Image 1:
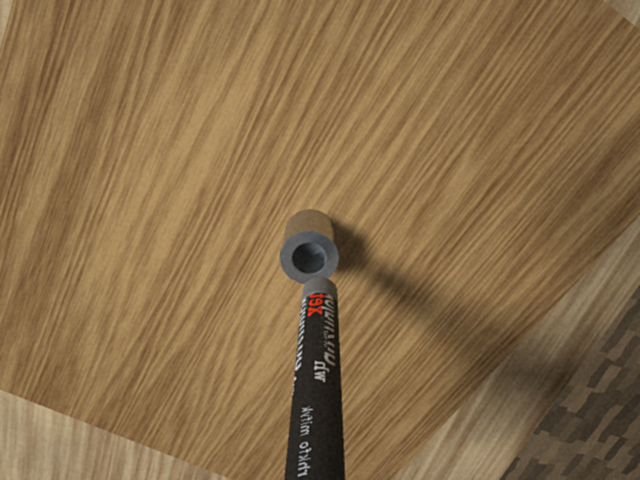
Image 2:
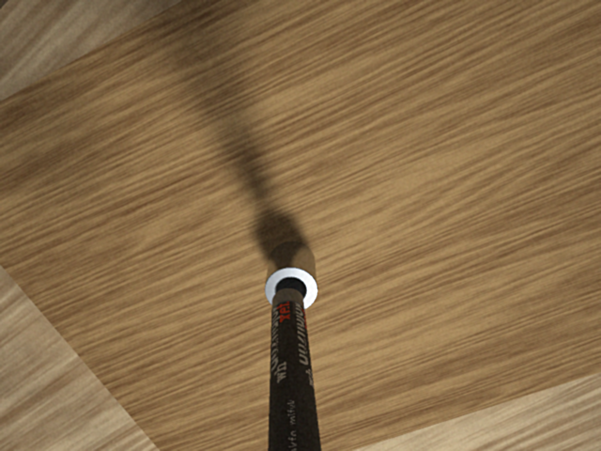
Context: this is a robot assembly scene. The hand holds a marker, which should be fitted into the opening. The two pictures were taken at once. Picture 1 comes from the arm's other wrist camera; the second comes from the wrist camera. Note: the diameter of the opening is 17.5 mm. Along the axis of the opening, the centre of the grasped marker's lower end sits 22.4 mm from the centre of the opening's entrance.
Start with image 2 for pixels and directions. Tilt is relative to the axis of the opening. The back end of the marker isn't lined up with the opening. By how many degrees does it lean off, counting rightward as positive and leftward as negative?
+3°
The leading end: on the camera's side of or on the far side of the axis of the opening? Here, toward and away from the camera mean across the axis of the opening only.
Camera's side
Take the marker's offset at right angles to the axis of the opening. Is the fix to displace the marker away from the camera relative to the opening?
Yes
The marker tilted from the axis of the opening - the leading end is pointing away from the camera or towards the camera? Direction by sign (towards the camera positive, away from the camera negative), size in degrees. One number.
-2
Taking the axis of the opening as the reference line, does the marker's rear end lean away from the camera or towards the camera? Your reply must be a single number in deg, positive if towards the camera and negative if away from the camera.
2
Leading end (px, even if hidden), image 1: (320, 291)
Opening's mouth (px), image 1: (309, 258)
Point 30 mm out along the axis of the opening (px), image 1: (307, 288)
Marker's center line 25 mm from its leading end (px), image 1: (319, 324)
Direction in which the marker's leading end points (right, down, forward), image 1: [0.02, -0.44, 0.90]
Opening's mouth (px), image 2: (291, 290)
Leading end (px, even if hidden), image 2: (287, 301)
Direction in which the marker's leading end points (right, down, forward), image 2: [-0.05, -0.35, 0.94]
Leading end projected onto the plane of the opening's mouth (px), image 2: (288, 278)
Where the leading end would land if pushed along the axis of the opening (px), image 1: (319, 269)
